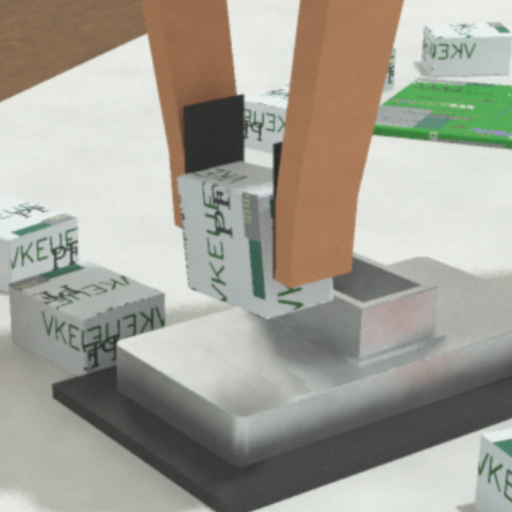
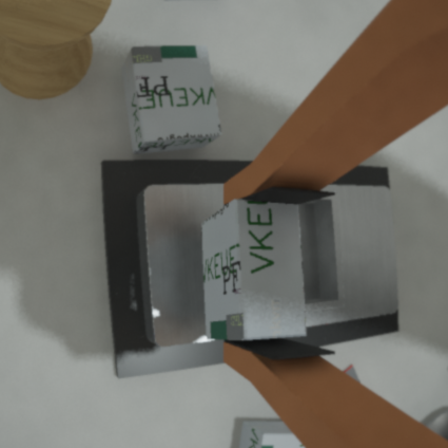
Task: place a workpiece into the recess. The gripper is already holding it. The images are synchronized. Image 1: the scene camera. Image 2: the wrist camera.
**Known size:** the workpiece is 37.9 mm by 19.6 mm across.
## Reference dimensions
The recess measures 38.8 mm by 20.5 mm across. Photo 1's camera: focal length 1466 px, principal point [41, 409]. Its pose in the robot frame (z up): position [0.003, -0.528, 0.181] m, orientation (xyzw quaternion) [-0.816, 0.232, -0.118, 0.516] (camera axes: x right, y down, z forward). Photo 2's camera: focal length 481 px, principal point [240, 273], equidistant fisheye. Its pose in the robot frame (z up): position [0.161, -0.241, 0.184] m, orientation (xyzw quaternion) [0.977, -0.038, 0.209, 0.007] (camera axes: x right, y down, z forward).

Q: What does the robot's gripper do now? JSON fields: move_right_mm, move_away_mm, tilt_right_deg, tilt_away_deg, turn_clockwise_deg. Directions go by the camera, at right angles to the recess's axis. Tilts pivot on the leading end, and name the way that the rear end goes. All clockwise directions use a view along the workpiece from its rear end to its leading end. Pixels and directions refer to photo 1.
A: {"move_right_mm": 22.2, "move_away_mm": 29.0, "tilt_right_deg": 6, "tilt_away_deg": -5, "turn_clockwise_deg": -4}
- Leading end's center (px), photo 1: [258, 295]
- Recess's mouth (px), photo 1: [344, 272]
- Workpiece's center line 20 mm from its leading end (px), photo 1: [252, 219]
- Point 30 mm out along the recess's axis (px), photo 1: [349, 166]
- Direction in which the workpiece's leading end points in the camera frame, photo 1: [0.13, 0.93, 0.35]
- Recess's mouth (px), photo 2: [313, 250]
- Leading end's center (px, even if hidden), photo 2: [231, 280]
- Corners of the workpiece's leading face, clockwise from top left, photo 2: [202, 225], [254, 227], [259, 334], [207, 337]
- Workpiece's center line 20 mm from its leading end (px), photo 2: [256, 273]
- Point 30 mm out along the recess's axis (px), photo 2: [363, 246]
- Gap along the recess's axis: 4.5 mm
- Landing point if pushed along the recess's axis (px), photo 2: [226, 280]
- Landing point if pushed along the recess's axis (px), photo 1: [258, 311]
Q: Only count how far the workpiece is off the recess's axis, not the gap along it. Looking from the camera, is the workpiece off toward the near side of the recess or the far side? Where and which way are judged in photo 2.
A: Near side
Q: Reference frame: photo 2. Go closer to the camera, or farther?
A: Farther.
